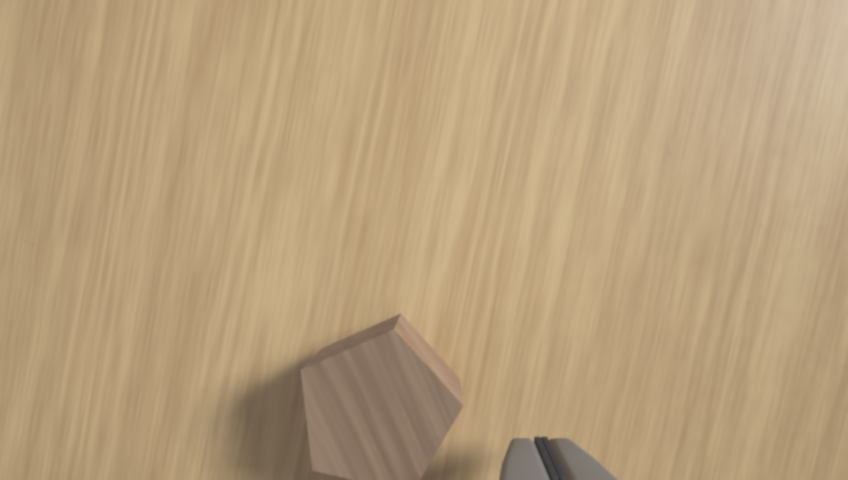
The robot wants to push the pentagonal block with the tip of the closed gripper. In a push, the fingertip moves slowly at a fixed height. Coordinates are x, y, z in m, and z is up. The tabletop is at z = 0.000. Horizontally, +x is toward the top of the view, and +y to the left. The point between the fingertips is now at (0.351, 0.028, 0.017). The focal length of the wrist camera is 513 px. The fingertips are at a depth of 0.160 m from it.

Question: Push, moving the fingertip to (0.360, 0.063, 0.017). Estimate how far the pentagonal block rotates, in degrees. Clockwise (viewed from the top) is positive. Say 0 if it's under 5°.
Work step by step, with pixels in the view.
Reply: The push goes from (540, 448) to (427, 417).
In the view, it goes mostly left.
The center of mass is at (381, 398). Projected to the push's height, it's at (379, 403).
The push's line passes through the center of mass.
Pushing left, through the center of mass, slides it with almost no turn.
Answer: 0
